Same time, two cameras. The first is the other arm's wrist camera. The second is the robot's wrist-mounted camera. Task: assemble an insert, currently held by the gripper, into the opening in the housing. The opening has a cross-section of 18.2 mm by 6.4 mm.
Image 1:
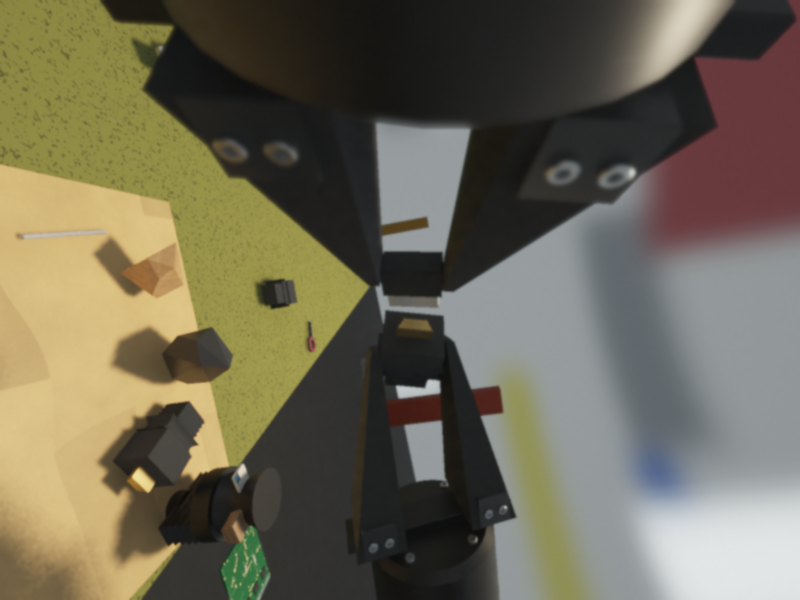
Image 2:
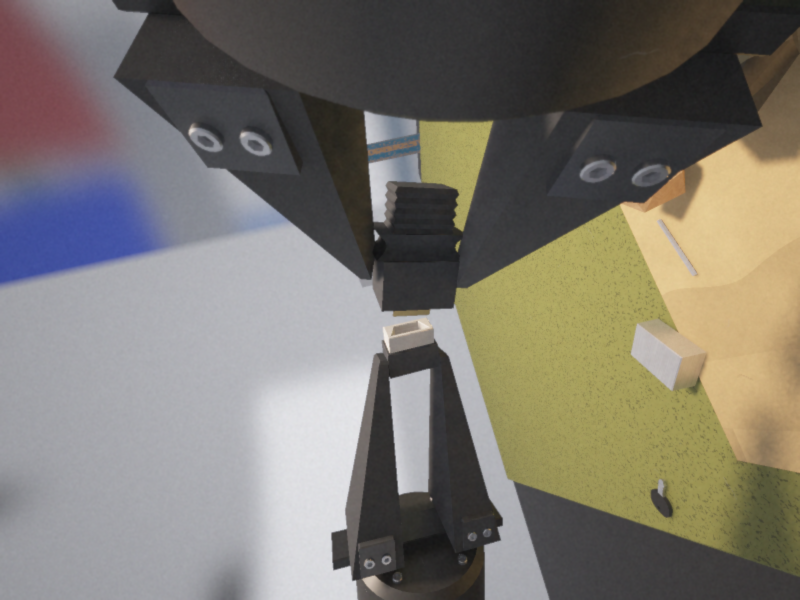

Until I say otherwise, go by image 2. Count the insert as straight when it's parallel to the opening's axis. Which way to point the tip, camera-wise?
Away from the camera.
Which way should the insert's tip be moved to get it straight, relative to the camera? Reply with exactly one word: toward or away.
away
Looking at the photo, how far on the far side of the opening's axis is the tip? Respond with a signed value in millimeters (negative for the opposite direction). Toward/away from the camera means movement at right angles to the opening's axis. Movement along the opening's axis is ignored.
-5.5
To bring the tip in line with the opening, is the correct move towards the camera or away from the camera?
Away
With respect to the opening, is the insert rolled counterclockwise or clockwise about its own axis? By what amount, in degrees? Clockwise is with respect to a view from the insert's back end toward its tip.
3 deg clockwise
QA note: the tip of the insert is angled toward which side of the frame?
Left
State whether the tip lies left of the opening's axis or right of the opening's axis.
Right
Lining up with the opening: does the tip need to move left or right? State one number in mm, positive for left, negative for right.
1.3
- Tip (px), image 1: (415, 324)
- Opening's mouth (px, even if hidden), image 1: (414, 299)
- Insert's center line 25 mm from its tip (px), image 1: (410, 349)
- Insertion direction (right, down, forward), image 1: [-0.08, -0.67, -0.74]
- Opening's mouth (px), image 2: (408, 327)
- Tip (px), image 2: (409, 313)
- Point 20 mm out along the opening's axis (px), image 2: (405, 291)
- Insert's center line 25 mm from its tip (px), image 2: (414, 260)
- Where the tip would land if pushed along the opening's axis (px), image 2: (411, 334)
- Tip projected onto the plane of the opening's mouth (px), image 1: (414, 308)
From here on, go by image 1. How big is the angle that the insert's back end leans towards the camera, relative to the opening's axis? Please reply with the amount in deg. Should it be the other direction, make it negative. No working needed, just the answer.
-5
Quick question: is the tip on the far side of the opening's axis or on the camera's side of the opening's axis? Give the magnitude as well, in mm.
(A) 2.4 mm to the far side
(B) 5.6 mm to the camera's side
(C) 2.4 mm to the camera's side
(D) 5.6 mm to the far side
B
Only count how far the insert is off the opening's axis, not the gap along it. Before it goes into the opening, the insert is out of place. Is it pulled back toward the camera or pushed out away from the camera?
Pulled back
